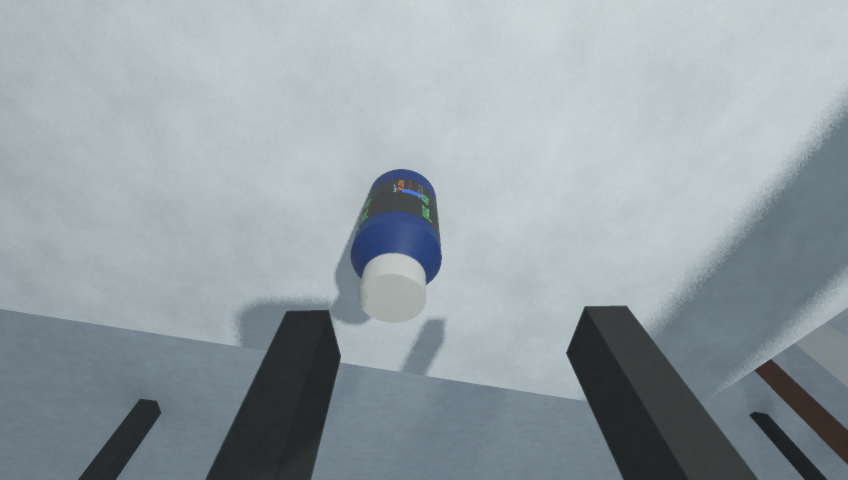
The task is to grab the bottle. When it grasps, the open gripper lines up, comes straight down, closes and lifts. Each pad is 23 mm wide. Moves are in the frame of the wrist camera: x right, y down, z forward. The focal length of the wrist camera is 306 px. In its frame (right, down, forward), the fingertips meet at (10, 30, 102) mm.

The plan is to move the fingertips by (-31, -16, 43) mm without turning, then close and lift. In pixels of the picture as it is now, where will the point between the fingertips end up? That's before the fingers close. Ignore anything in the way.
(379, 269)

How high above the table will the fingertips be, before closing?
67 mm

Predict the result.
It's held firmly, and lifts cleanly.

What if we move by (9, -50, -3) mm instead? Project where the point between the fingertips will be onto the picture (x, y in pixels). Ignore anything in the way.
(481, 178)

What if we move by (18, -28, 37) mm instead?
(486, 244)

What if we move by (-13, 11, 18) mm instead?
(417, 343)

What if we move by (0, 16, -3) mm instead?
(455, 380)
